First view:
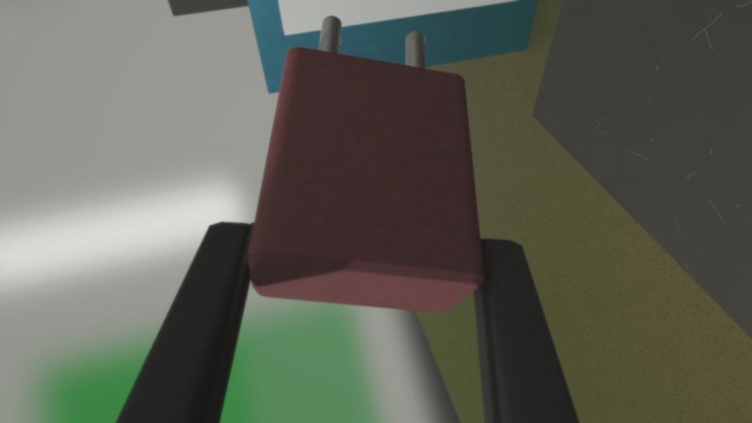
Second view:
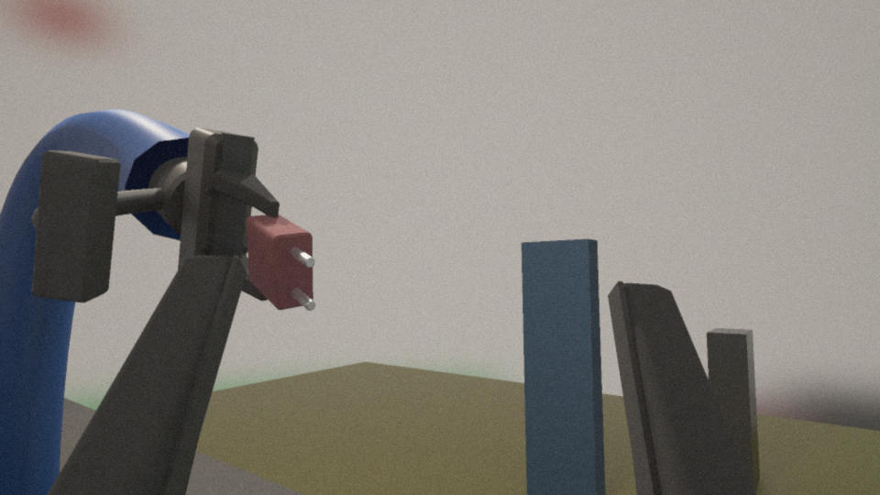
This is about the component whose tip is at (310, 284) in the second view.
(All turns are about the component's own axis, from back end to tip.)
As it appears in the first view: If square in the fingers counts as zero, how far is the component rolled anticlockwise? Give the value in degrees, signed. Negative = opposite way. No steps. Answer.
-8

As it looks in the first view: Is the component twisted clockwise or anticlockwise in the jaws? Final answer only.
clockwise
